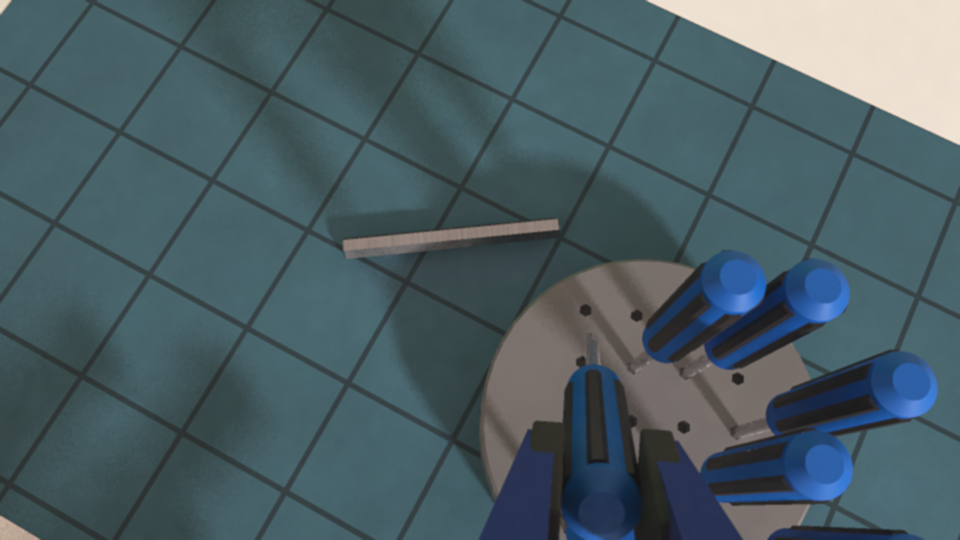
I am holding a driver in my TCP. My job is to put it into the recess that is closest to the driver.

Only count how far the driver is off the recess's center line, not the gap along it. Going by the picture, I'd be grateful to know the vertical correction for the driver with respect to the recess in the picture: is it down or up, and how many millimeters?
Down, 2.2 mm
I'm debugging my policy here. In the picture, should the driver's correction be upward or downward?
Downward
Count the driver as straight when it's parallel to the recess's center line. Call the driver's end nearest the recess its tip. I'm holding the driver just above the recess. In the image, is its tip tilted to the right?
Yes
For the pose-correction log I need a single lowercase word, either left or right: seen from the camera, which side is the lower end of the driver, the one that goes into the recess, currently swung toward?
right
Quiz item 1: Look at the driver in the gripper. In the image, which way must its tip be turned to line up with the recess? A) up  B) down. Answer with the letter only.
B
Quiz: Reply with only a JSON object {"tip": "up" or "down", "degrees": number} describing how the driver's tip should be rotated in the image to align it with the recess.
{"tip": "down", "degrees": 25}
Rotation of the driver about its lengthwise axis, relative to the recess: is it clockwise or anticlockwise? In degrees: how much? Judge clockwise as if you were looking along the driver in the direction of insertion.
2° anticlockwise
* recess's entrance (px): (581, 362)
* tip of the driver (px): (591, 338)
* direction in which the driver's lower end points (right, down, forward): [0.11, -0.16, 0.98]
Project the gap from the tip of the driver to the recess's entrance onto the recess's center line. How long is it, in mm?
Unclear from nearly end-on: about 11 to 41 mm. A look from the side would help.
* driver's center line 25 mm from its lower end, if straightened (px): (603, 320)
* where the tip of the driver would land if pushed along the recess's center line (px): (578, 355)
